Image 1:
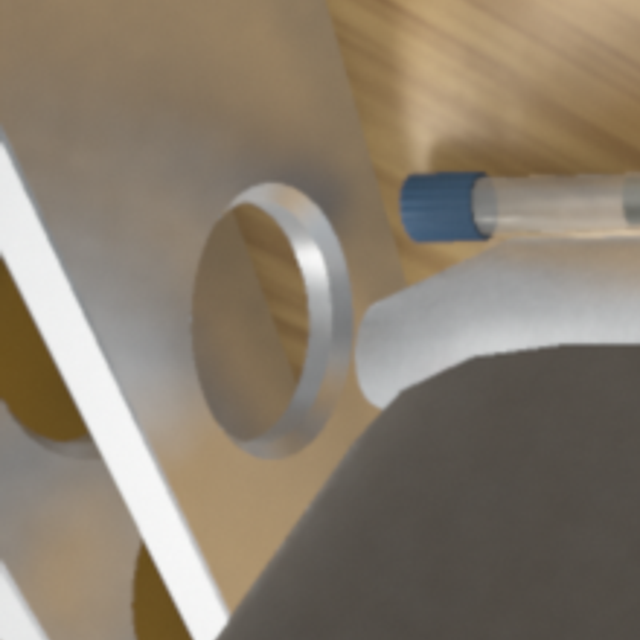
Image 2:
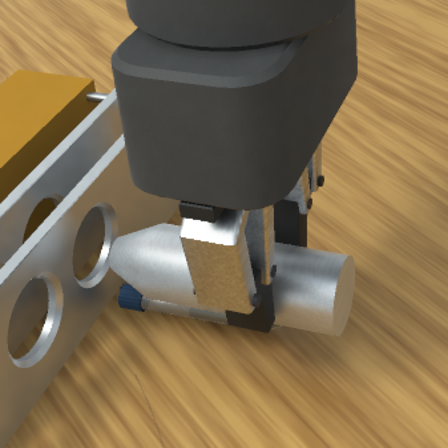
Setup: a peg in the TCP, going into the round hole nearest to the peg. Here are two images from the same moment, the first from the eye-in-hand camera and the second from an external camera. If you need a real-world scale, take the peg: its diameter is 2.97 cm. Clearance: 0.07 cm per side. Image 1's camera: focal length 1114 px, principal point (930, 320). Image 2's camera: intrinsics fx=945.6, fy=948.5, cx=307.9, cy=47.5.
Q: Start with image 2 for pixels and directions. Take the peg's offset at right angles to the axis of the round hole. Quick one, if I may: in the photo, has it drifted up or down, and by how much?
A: Down, 1.8 mm
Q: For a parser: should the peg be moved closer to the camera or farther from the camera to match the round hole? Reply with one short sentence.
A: It should be moved farther from the camera.
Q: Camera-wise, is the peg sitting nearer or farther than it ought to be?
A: nearer
